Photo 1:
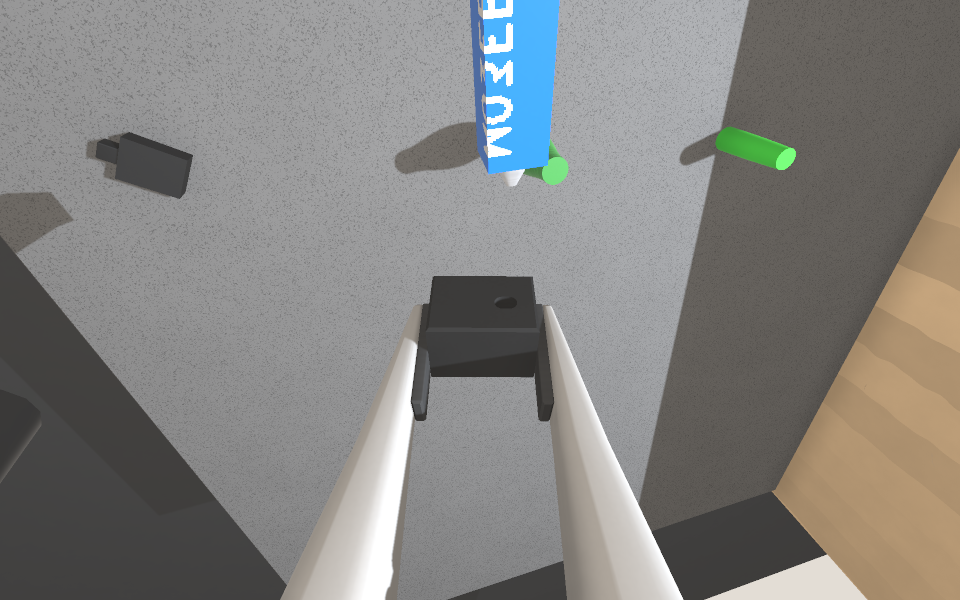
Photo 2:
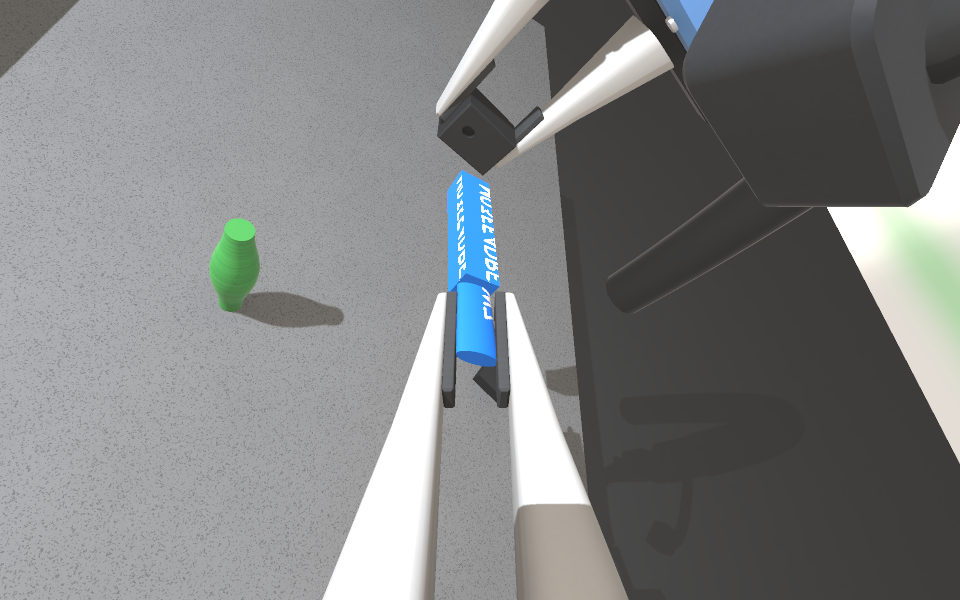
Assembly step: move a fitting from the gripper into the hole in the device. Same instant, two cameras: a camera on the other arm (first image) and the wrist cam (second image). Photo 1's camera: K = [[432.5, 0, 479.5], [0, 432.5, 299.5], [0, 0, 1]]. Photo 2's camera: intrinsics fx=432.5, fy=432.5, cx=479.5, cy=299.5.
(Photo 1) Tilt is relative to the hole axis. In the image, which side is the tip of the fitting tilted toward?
Right
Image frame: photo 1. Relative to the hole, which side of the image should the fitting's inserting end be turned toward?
Left
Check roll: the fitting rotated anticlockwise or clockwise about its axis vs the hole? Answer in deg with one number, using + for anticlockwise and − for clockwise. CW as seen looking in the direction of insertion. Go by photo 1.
+12.4
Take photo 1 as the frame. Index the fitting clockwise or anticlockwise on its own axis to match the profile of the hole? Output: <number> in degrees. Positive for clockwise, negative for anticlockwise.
+12.4
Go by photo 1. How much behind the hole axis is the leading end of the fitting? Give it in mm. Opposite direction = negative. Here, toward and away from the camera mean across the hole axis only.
0.0
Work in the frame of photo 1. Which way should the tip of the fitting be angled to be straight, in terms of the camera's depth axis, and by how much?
Toward the camera, 1.5°
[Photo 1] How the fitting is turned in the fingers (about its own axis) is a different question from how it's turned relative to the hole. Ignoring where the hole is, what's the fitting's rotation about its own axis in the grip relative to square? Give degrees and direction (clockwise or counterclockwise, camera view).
32.0° clockwise
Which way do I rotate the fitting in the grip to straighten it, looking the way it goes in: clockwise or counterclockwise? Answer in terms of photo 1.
counterclockwise
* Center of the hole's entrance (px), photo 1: (505, 302)
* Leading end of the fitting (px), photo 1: (511, 184)
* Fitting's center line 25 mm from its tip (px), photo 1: (512, 15)
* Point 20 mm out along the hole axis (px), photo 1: (509, 225)
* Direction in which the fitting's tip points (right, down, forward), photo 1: [0.04, 0.71, 0.70]
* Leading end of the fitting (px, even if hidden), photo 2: (467, 177)
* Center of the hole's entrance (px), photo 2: (468, 131)
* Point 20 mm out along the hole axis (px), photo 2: (467, 162)
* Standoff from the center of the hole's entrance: 28.4 mm
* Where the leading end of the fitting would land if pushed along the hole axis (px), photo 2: (468, 132)
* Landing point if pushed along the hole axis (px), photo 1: (505, 302)
